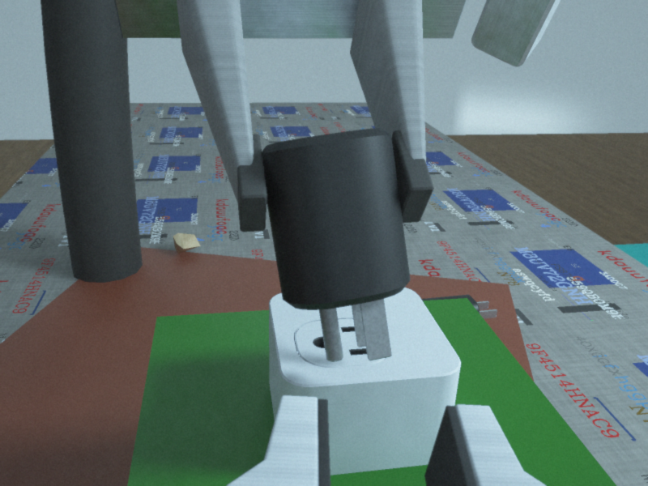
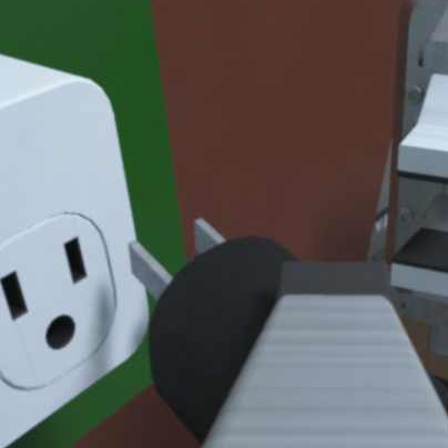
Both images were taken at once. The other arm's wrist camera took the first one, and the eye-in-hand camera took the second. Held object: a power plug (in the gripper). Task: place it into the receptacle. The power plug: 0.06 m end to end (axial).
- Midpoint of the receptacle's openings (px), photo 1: (341, 341)
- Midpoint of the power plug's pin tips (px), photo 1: (356, 355)
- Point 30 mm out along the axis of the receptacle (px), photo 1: (346, 253)
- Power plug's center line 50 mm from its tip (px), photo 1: (329, 174)
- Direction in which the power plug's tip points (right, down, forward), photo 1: [0.15, 0.98, 0.12]
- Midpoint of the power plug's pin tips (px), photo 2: (167, 267)
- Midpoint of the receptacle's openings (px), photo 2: (53, 303)
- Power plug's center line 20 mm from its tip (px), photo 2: (229, 330)
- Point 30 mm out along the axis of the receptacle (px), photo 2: (190, 365)
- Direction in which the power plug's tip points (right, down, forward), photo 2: [-0.63, -0.59, 0.50]
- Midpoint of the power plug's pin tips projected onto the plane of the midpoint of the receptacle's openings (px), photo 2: (134, 254)
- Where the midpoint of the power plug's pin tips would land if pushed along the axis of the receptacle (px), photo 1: (354, 378)
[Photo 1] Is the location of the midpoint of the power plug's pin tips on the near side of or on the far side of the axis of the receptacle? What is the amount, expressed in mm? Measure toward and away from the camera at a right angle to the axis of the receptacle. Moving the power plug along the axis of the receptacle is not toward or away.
Near side, 18.7 mm
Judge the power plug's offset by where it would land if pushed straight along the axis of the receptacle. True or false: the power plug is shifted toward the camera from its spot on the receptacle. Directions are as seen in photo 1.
True
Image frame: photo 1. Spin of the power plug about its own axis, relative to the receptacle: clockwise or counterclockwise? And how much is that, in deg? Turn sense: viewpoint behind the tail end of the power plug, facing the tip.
Counterclockwise, 1°
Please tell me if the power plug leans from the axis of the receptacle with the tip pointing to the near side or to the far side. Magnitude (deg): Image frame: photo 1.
Near side, 16°
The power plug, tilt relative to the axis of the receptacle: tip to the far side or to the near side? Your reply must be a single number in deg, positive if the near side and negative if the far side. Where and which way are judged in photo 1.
16
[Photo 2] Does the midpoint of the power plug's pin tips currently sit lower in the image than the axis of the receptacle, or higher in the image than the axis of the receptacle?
Higher
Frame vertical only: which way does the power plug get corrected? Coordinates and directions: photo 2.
Toward the bottom
